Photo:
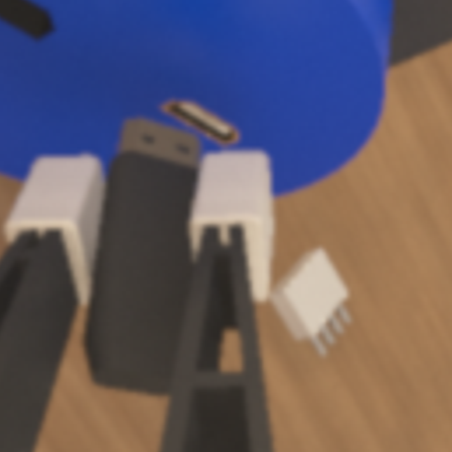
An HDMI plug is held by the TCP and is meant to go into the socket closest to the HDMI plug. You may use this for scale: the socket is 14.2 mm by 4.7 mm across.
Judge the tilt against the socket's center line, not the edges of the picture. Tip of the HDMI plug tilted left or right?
Left
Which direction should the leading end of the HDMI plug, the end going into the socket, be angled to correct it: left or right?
right
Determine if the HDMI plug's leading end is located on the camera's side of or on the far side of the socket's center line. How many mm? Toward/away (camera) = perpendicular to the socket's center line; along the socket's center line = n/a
4 mm to the camera's side
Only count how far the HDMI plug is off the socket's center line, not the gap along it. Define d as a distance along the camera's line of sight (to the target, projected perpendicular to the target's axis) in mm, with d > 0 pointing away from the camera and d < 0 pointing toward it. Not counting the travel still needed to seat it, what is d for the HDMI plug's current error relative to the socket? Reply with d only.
-4
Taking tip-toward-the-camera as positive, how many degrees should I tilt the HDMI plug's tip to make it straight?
10 degrees
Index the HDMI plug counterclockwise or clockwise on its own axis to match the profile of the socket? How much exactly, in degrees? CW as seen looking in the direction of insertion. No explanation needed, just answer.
21° clockwise
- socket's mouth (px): (204, 122)
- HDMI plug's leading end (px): (163, 132)
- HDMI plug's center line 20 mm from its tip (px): (153, 227)
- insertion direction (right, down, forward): [0.09, -0.90, 0.42]
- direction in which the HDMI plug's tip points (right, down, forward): [-0.03, -0.84, 0.54]
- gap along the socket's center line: 6 mm
